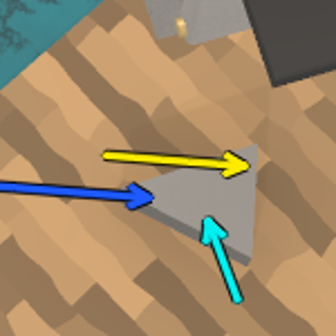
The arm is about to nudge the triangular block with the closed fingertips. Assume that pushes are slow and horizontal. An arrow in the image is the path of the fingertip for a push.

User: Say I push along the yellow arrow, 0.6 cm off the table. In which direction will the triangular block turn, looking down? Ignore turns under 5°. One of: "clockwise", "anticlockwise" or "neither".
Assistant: clockwise
